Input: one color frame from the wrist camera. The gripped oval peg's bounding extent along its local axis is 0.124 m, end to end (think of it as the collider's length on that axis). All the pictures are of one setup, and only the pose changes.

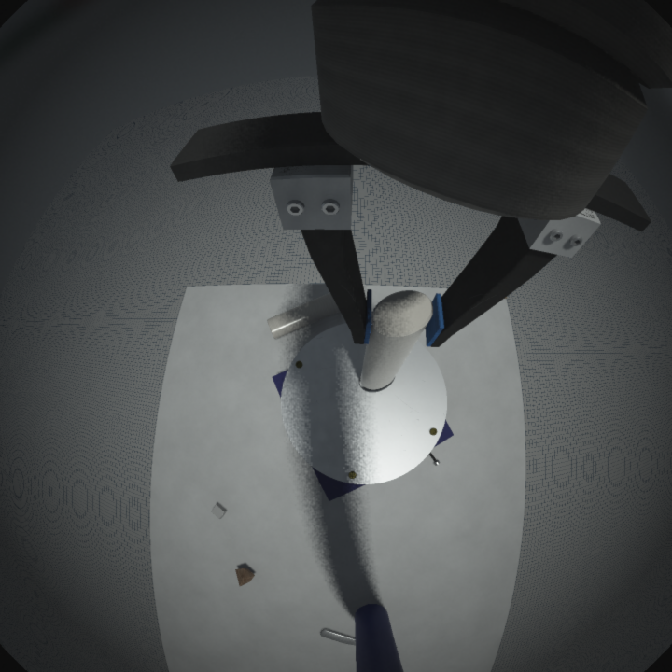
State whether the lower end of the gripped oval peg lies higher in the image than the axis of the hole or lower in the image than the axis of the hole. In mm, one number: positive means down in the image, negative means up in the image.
0
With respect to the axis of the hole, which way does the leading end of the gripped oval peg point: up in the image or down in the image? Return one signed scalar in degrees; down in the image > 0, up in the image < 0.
0.1
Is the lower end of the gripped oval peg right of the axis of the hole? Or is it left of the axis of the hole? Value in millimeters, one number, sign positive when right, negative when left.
0
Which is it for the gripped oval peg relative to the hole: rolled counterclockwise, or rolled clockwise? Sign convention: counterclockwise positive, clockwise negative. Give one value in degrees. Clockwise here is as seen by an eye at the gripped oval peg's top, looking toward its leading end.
0.0
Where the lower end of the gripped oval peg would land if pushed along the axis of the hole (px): (377, 377)
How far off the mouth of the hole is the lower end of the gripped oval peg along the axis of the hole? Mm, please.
Can't tell exactly from nearly end-on: roughly 0 to 25 mm. A side view would settle it.

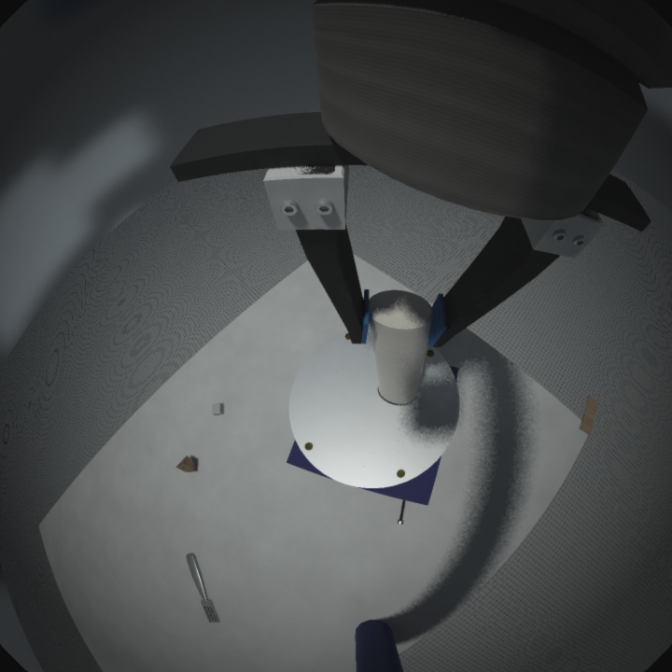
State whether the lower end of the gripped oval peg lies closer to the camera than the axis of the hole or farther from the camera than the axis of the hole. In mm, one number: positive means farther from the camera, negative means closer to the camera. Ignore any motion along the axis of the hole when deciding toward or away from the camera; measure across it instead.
0
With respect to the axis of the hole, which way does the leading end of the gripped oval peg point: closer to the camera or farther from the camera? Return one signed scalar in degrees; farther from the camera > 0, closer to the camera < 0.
0.2
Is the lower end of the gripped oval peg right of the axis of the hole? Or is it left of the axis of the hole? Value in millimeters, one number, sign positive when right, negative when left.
0
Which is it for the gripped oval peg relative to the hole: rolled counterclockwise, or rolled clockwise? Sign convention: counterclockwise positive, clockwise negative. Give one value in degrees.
0.0
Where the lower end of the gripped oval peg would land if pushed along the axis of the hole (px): (397, 391)
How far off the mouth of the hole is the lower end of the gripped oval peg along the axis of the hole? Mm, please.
Can't tell exactly at this size: roughly 0 to 19 mm. A closer look would help.
